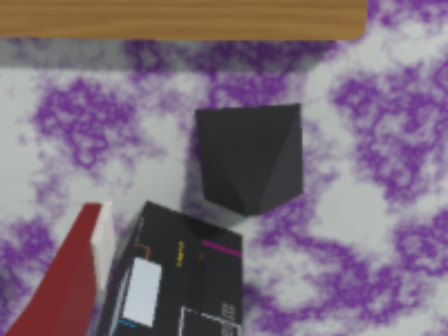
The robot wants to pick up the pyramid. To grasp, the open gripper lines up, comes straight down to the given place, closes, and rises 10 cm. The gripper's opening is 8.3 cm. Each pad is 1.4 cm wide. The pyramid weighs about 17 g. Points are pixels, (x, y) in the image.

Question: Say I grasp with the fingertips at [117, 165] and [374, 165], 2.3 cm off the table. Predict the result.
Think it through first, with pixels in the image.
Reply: Way in: clear.
The fingers overlap it by 1.5 cm from their tips.
Width at the pads: 1.6 cm
Once gripped, the pads press on it about 25° from head-on.
Weight: about 17 g
Center of mass: [251, 167], 0.4 cm horizontally from the middle of where it's gripped
The pads can hold that.
Answer: It's held firmly, and lifts cleanly.
